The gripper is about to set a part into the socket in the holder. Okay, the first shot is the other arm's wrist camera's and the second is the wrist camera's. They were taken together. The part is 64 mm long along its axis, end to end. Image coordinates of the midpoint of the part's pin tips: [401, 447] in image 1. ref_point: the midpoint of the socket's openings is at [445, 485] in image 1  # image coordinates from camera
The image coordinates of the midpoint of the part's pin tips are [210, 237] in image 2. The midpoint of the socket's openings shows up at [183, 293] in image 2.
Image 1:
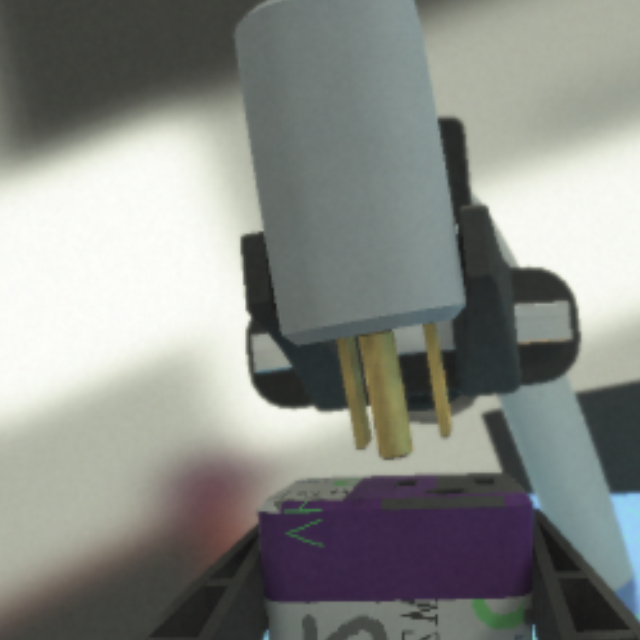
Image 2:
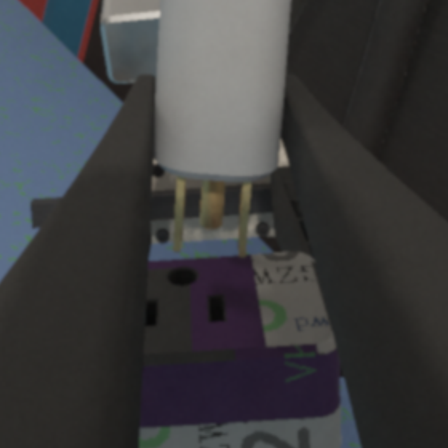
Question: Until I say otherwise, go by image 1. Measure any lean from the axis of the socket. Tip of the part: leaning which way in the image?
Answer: Right
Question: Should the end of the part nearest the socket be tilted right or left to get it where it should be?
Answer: left
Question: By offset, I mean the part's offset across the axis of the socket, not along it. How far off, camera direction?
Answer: 8 mm too close to the camera.
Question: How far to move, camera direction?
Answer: 8 mm away from the camera.
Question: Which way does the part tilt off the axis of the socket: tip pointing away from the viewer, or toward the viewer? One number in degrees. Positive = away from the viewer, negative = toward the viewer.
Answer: 7
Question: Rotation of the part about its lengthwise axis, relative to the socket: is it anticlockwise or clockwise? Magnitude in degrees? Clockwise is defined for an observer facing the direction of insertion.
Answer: 4° clockwise
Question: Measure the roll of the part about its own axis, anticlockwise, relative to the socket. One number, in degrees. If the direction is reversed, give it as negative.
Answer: -4
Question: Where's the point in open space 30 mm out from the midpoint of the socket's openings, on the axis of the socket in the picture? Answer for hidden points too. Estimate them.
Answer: [440, 294]
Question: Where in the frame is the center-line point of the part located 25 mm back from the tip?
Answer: [372, 275]
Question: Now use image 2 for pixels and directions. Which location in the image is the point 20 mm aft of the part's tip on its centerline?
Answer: [216, 143]
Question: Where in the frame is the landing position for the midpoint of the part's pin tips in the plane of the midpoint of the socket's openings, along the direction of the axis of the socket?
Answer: [212, 267]
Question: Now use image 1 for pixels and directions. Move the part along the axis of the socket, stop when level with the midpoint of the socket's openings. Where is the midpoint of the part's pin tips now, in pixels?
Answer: [403, 494]
